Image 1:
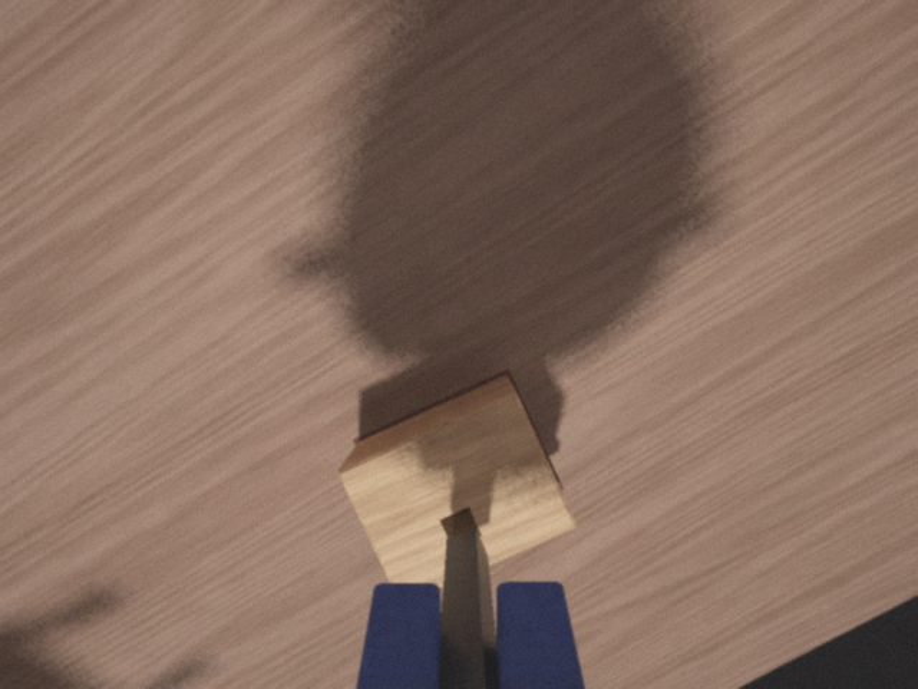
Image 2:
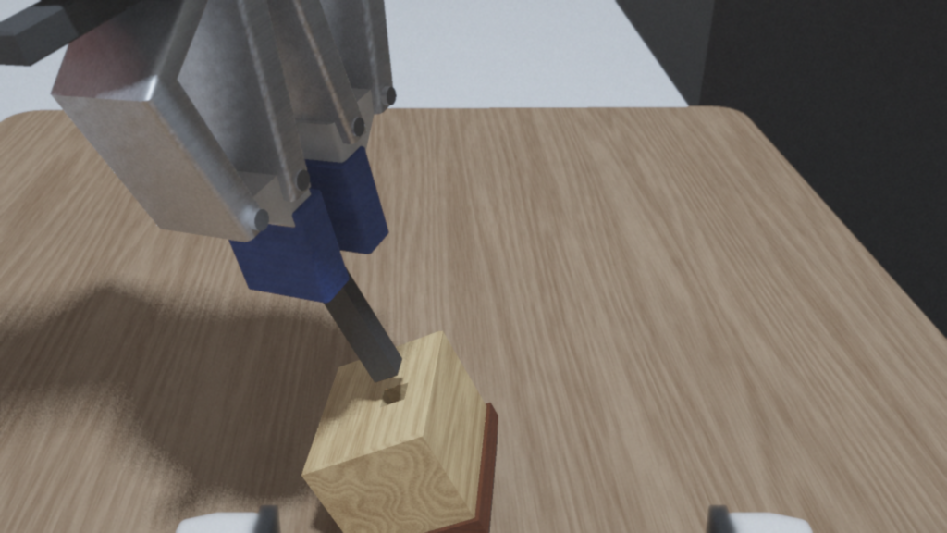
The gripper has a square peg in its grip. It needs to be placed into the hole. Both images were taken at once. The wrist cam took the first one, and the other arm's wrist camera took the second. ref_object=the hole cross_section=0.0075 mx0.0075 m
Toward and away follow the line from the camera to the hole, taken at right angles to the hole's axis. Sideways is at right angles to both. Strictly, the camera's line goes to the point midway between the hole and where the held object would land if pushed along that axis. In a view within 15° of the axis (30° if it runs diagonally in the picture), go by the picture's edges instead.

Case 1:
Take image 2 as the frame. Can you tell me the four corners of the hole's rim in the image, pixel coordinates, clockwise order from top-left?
(384, 390), (408, 381), (404, 399), (379, 407)

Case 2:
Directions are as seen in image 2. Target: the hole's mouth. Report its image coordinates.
(394, 394)

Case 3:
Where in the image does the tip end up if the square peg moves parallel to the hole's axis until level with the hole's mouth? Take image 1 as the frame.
(467, 534)

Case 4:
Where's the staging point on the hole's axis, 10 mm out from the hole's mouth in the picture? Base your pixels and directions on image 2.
(376, 366)

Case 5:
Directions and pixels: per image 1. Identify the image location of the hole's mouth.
(460, 527)

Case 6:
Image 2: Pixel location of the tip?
(389, 371)

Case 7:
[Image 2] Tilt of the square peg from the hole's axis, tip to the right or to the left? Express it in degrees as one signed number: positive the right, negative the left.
0

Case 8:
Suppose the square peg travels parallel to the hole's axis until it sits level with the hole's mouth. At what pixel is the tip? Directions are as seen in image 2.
(401, 390)

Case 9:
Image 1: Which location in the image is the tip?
(467, 546)

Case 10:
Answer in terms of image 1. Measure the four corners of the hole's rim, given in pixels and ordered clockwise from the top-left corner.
(439, 520), (468, 507), (481, 535), (452, 548)

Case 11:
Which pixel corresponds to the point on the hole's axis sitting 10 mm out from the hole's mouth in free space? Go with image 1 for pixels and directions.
(460, 544)

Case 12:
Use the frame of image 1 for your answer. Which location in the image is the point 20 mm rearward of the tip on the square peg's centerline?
(468, 589)

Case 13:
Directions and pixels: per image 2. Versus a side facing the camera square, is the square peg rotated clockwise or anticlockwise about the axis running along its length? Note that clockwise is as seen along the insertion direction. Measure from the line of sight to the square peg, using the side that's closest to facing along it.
Clockwise

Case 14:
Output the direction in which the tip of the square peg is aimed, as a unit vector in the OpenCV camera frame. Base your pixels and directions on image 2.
[0.43, 0.80, 0.42]

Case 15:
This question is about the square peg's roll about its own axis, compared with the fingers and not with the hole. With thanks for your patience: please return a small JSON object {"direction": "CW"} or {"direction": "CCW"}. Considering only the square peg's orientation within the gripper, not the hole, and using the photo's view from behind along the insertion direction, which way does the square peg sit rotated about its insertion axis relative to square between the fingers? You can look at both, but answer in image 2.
{"direction": "CCW"}

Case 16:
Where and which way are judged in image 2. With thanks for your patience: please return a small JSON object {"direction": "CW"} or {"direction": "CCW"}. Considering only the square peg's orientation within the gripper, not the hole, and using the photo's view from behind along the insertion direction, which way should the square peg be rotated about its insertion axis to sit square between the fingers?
{"direction": "CW"}

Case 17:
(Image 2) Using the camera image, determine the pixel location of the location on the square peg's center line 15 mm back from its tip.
(362, 328)

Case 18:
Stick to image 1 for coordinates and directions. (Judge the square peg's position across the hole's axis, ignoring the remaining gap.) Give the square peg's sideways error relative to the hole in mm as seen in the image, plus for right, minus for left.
+1.5 mm

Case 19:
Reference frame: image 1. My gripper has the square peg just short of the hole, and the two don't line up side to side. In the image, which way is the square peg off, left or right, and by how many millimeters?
Right, 1.5 mm
